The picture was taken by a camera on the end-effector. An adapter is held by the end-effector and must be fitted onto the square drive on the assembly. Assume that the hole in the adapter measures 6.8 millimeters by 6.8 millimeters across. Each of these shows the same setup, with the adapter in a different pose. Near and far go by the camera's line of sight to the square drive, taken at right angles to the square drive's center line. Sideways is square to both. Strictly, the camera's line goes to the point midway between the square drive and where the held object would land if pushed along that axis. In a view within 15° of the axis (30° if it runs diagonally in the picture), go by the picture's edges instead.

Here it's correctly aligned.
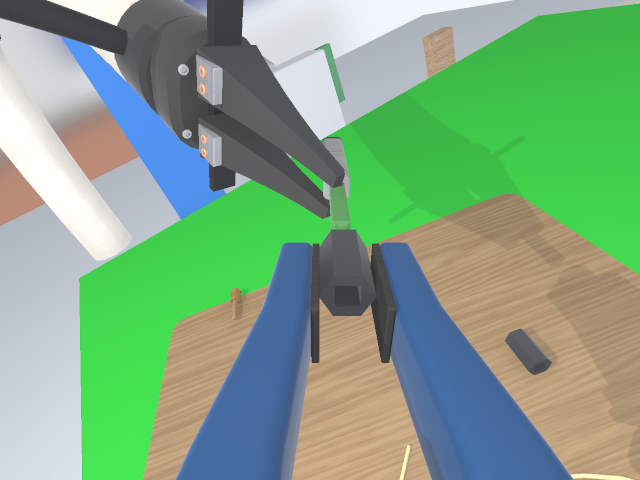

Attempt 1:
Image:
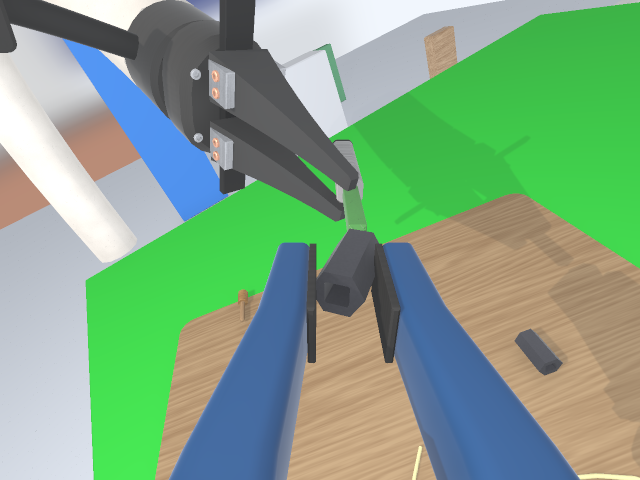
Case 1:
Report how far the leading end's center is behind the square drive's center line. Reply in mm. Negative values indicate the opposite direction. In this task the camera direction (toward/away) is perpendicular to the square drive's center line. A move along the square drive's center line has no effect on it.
-1.6
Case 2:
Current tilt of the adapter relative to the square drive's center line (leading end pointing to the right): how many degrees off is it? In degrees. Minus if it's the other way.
20
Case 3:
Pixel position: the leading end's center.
x=360, y=248
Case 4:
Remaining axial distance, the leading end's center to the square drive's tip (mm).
11.4 mm

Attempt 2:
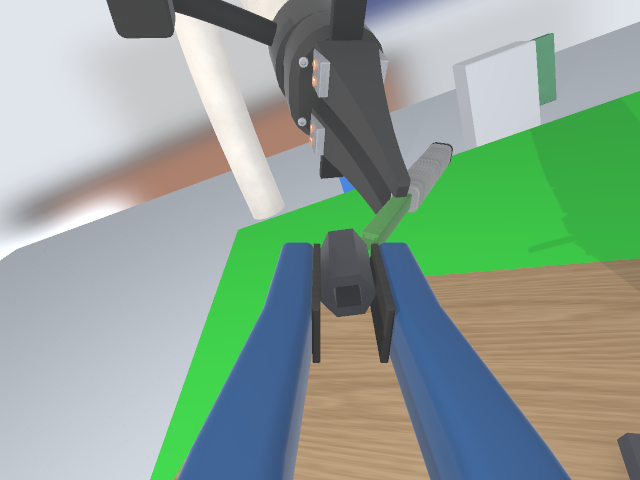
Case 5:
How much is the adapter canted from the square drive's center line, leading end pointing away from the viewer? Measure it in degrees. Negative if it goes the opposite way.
17
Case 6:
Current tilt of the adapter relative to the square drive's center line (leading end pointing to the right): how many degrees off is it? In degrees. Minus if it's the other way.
-23
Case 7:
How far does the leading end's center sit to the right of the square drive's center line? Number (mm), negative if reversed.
-5.3
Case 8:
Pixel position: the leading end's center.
x=342, y=247
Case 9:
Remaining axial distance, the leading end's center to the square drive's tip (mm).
6.3 mm

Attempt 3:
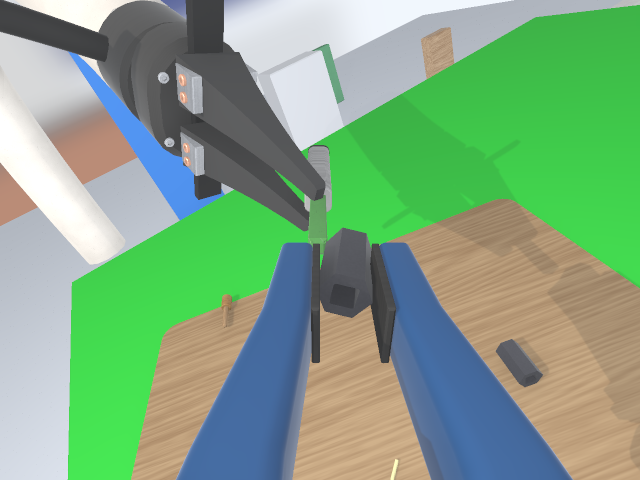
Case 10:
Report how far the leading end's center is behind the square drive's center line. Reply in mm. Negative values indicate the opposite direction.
-2.2
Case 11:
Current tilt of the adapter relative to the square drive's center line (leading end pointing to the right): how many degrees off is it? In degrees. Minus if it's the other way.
7
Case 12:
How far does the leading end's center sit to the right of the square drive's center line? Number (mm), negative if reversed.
10.2
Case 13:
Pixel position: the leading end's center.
x=349, y=247
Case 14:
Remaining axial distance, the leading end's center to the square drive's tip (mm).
4.2 mm

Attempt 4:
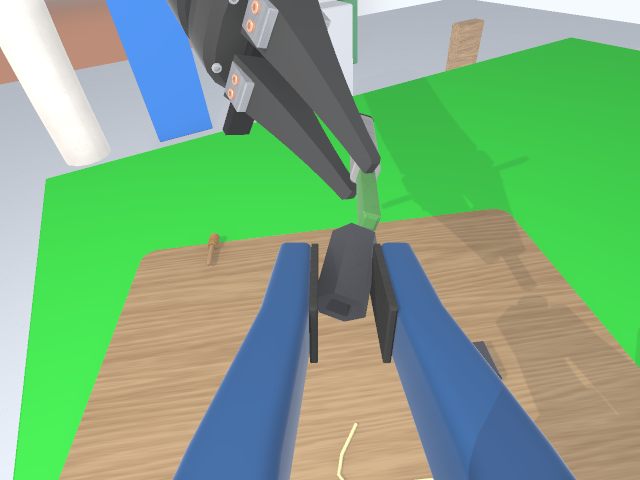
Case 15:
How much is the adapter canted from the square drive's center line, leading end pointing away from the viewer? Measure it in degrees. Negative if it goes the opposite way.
-14
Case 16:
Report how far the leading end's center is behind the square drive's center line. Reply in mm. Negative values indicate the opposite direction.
-2.2
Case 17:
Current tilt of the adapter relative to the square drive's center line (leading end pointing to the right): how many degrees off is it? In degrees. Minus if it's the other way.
11
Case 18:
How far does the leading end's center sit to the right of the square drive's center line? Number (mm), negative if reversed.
-4.7
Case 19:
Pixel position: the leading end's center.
x=355, y=238
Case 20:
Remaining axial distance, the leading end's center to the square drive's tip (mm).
11.4 mm

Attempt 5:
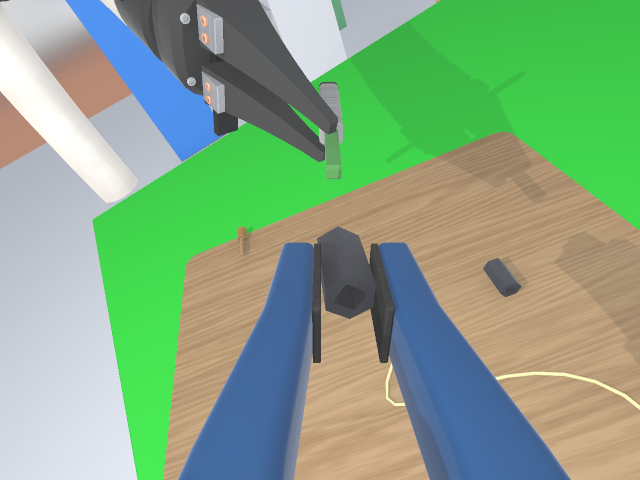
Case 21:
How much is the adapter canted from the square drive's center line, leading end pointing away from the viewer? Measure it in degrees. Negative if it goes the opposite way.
7
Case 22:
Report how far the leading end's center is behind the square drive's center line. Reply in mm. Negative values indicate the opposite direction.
2.1
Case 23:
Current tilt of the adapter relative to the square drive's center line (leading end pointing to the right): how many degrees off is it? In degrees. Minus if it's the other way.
-6
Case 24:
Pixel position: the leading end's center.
x=337, y=246
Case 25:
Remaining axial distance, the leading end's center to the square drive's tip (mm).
42.2 mm

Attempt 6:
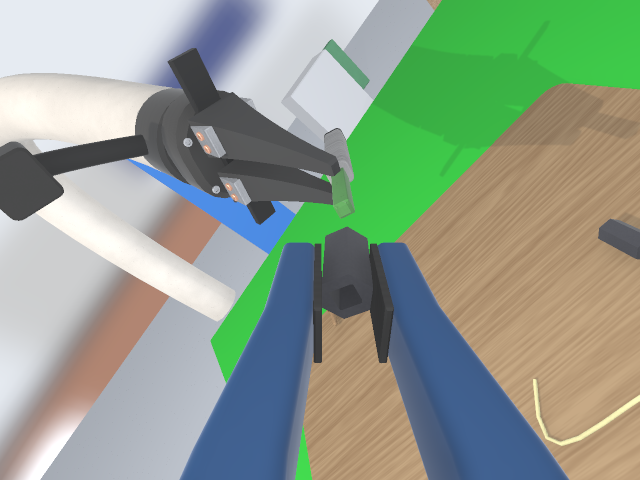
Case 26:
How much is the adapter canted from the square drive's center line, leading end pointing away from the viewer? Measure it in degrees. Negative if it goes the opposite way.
-1
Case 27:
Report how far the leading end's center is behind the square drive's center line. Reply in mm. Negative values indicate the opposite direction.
0.8
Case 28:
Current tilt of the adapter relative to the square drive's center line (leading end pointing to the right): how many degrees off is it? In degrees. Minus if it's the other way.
3
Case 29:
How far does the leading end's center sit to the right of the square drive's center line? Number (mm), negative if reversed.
-1.2
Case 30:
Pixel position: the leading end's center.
x=345, y=246
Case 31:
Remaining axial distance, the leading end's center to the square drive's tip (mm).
24.5 mm

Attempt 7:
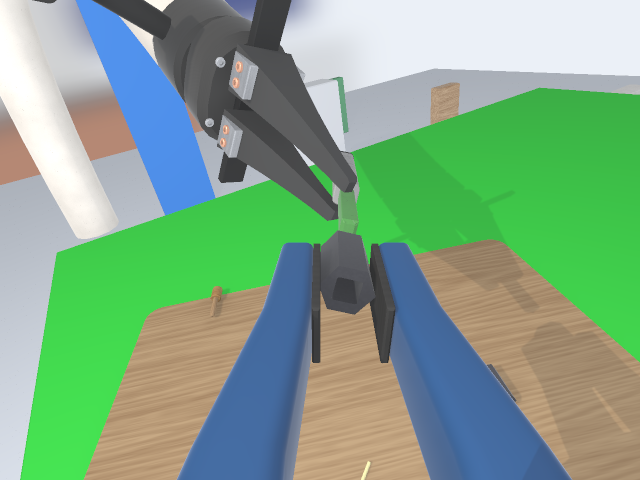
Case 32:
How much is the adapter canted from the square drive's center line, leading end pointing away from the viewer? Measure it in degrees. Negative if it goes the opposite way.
3
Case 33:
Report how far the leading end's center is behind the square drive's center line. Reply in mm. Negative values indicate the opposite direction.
-0.8
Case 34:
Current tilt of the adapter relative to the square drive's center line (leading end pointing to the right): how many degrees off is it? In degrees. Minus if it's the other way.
-1
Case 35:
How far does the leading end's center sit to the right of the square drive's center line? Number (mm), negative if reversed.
-2.0
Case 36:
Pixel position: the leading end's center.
x=344, y=251
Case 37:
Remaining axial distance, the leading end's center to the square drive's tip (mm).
18.5 mm
